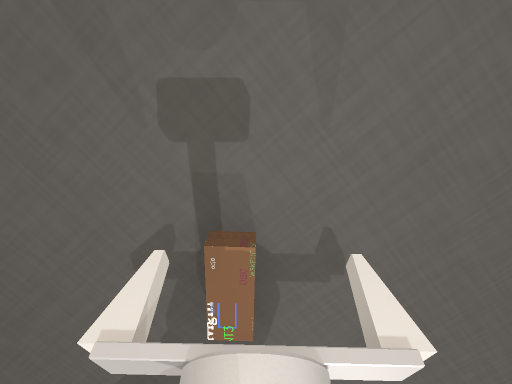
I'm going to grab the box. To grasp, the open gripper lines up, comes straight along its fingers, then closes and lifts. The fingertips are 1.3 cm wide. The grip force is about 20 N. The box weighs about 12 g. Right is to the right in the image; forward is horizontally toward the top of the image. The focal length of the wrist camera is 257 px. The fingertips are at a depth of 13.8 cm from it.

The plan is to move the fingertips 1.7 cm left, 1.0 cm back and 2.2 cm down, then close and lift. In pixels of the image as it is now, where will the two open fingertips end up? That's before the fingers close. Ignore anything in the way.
(153, 250) and (307, 253)

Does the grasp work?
Yes.
